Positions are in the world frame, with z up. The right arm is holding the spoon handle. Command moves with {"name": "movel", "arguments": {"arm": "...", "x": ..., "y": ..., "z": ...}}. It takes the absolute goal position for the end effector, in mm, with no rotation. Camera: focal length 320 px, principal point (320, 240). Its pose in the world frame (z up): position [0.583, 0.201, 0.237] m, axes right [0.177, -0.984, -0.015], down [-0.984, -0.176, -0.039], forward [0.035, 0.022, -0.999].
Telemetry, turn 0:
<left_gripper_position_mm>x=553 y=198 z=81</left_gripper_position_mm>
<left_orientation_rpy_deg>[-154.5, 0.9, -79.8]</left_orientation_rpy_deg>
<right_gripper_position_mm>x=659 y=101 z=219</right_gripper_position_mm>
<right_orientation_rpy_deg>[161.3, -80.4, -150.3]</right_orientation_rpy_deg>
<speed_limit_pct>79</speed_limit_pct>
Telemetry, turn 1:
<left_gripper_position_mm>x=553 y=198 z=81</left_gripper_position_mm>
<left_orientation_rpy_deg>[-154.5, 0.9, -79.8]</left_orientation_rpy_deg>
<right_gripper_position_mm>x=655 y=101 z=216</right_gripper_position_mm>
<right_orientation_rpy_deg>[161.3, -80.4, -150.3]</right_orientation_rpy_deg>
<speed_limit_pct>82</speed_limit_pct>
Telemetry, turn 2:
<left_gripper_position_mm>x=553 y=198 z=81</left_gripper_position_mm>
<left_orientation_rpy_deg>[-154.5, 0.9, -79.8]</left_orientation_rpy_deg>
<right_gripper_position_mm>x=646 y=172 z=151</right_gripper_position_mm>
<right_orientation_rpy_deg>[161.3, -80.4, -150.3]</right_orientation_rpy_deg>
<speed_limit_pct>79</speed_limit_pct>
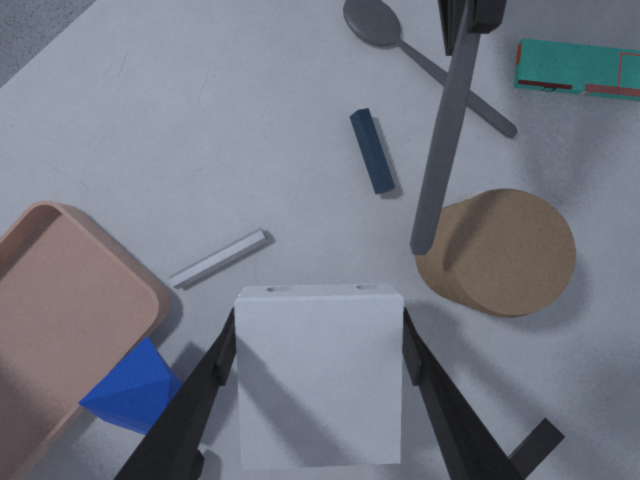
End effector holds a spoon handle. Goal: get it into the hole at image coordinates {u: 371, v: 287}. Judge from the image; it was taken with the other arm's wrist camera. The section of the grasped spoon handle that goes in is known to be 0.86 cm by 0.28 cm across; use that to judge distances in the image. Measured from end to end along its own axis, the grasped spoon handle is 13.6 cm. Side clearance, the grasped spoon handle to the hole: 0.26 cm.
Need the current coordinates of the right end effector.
x=646 y=172 z=151
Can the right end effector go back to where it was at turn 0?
{"name": "movel", "arguments": {"arm": "right", "x": 659, "y": 101, "z": 219}}
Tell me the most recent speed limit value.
79%
